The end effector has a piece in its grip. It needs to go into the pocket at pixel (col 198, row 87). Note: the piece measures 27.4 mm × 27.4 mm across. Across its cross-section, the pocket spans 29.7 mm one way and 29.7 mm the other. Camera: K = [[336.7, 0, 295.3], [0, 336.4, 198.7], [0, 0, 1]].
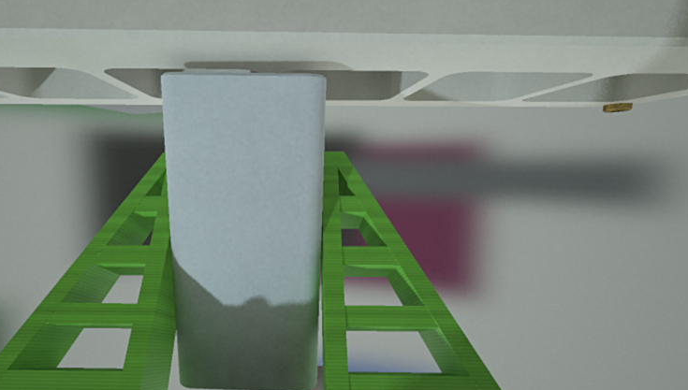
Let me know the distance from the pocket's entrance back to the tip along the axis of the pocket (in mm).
1.6 mm
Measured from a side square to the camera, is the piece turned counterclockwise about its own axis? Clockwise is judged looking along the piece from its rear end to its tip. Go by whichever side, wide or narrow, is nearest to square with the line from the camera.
yes
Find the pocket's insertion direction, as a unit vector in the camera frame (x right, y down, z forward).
[0.00, -0.99, -0.10]
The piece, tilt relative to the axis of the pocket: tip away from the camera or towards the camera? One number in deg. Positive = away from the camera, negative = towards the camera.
-5
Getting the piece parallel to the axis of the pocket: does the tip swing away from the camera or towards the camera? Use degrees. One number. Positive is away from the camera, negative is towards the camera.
5
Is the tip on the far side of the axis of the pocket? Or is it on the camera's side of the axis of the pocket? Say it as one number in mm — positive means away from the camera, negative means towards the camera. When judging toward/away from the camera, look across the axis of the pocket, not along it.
-12.3
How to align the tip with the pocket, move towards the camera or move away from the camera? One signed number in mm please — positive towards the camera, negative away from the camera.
-12.3
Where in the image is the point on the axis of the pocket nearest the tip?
(198, 94)
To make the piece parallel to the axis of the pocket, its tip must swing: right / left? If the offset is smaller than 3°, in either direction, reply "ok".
ok
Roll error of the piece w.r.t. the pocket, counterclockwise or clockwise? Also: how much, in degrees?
counterclockwise, 4°
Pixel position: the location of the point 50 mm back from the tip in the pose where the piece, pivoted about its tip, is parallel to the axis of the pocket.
(256, 326)
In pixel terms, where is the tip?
(253, 84)
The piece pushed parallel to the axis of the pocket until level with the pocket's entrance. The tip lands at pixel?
(253, 75)
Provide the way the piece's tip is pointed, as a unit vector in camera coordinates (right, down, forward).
[0.01, -0.98, -0.20]
